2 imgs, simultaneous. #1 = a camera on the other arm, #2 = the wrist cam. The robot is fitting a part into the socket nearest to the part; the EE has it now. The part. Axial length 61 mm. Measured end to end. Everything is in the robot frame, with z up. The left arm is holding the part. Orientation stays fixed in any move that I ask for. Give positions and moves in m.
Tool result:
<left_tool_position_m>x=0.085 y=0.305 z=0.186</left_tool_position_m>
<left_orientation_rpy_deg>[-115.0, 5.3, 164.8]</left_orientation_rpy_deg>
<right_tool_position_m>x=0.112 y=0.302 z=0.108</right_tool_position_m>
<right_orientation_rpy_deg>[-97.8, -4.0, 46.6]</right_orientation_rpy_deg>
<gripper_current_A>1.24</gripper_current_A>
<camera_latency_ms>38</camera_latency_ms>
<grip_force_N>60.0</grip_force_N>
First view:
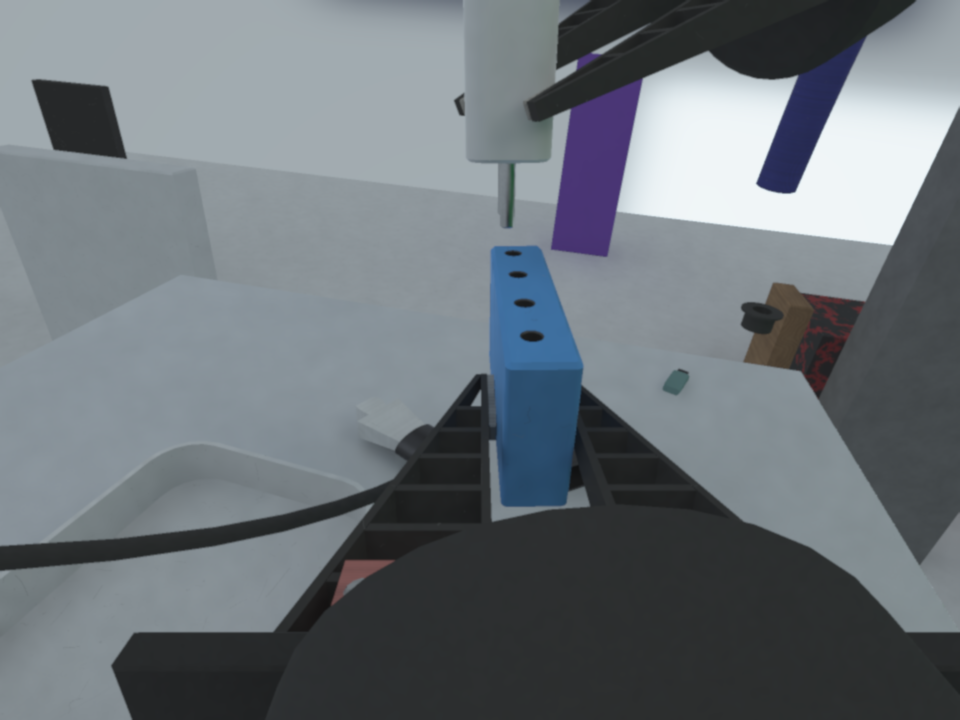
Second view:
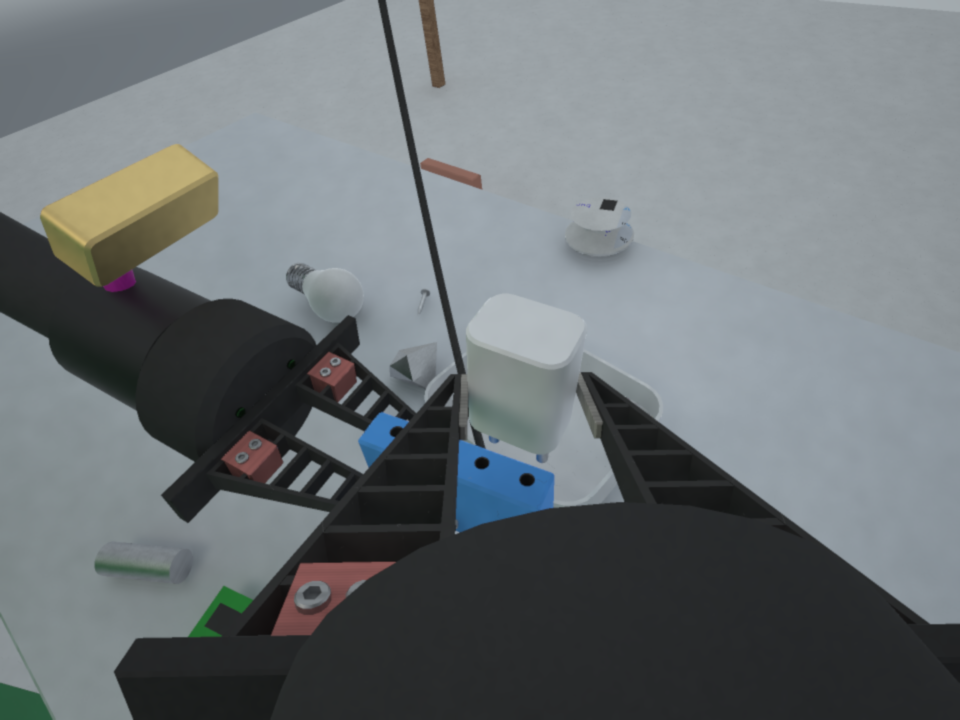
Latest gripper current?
1.24 A
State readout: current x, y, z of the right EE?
x=0.112 y=0.302 z=0.108
